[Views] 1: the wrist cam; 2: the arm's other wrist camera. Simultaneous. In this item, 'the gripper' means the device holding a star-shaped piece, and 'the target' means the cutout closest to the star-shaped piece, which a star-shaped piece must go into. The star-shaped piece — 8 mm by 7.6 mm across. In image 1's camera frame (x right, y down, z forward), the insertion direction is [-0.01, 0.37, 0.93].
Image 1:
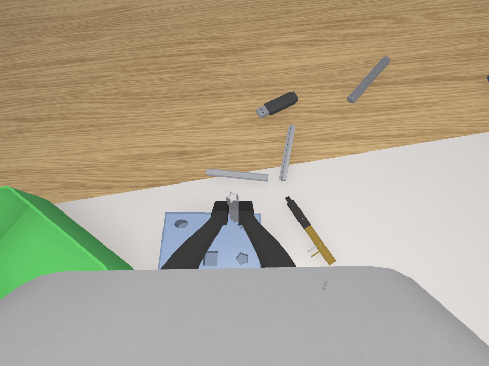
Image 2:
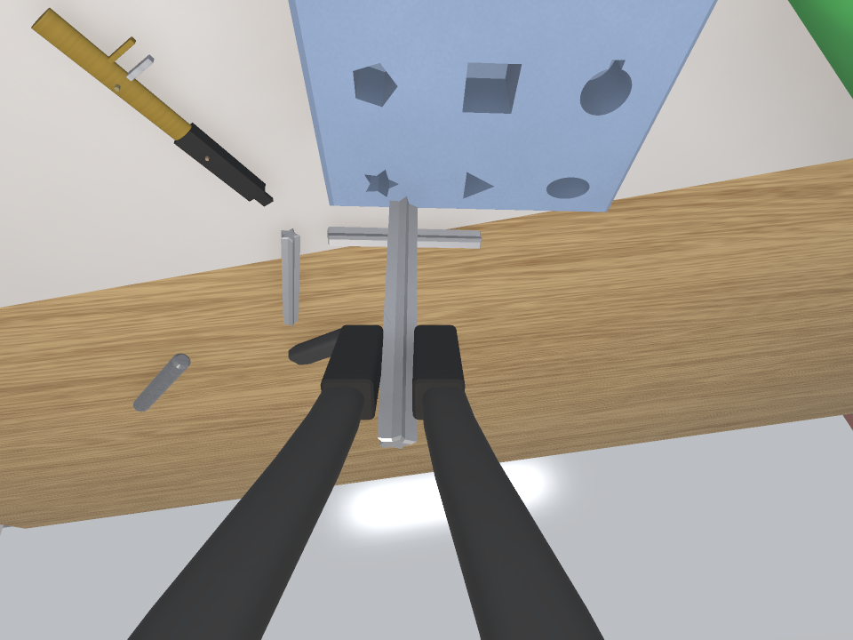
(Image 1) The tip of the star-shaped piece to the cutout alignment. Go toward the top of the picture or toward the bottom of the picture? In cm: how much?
Down, 0.37 cm
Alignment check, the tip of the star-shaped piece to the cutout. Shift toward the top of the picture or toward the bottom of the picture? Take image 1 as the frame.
Down
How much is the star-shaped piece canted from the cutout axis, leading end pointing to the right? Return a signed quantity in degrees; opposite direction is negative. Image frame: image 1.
0
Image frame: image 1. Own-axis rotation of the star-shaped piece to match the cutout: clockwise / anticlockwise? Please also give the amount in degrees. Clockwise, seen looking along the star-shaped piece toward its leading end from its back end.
Clockwise, 2°
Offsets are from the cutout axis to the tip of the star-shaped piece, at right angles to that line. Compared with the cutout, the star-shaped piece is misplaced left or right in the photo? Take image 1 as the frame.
Left
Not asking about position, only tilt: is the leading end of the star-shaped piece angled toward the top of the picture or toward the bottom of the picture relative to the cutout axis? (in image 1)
Up
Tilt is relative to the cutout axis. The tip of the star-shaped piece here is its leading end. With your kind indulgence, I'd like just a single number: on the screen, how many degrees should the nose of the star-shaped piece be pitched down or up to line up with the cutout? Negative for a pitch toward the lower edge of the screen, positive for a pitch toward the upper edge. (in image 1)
-2°
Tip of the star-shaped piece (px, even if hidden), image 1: (235, 218)
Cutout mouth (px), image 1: (242, 224)
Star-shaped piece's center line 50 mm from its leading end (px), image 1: (233, 204)
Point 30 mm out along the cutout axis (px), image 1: (243, 216)
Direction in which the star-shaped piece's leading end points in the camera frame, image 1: [-0.01, 0.34, 0.94]
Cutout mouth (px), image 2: (380, 183)
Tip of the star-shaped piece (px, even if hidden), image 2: (402, 205)
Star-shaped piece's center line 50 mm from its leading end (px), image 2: (397, 365)
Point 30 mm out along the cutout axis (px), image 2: (374, 269)
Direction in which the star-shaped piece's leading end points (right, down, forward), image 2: [-0.01, -0.83, 0.55]
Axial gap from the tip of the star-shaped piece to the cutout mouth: 0.46 cm
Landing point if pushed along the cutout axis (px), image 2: (402, 194)
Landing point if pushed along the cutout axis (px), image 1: (235, 220)
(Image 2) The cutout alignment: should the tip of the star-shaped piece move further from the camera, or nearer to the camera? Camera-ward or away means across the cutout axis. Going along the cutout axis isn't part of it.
Nearer
